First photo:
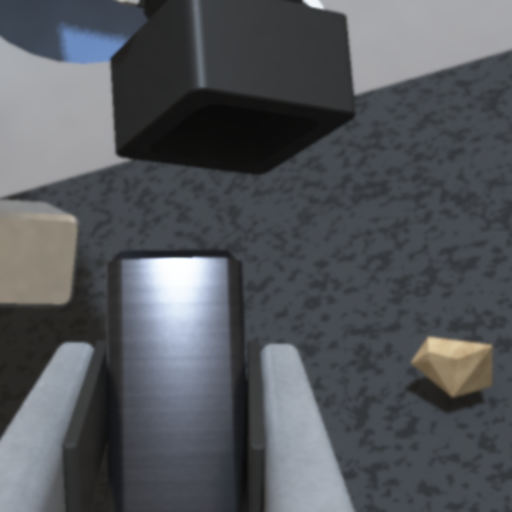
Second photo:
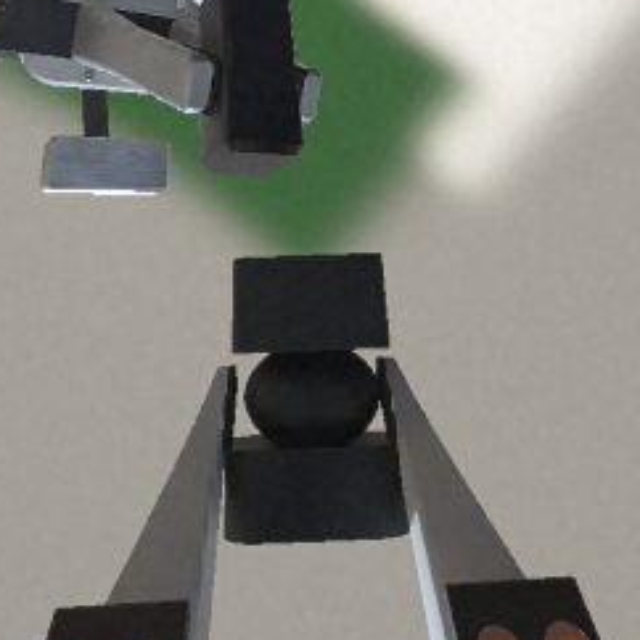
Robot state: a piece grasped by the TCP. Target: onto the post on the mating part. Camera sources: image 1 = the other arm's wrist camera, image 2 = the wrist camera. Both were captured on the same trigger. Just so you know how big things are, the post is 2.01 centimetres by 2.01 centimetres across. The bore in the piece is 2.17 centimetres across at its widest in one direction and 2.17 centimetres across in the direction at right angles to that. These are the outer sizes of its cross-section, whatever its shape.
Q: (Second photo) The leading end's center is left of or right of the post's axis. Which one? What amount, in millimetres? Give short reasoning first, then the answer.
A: Leading end at (307, 264), post at (252, 165)
Gap along the axis ≈ 23.2 mm
Pushed straight on, it lands at (297, 162)
Its miss has a component of 45.6 px right
Scale that way ≈ 4.23 px/mm
Offset = 45.6 / 4.23 = 10.8 mm
Final answer: Right, 10.8 mm
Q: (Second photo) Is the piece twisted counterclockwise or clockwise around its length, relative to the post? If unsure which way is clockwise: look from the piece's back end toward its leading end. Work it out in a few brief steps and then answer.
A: Across its leading end, its midline runs from (239, 266) to (375, 261)
Matched to the post, that would run from (243, 262) to (365, 266)
So it's rolled about 27° counterclockwise
Final answer: Counterclockwise
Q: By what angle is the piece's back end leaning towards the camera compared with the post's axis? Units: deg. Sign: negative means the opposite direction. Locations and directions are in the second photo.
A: -1
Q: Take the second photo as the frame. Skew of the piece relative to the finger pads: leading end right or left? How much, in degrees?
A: Right, 1°
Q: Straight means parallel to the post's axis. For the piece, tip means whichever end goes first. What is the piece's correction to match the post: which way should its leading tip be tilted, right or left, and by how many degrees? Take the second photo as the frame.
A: Left, 3 degrees
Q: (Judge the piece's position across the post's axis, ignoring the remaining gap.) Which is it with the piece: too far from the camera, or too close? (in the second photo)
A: Too far from the camera, 0.9 mm.
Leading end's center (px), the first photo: (233, 136)
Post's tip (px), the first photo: (173, 267)
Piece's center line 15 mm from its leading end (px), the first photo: (226, 49)
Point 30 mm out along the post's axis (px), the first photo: (169, 87)
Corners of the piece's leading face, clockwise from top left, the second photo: (231, 257), (383, 251), (368, 270), (245, 274)
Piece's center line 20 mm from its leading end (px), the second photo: (311, 368)
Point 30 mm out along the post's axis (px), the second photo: (259, 302)
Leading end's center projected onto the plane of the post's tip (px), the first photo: (237, 273)
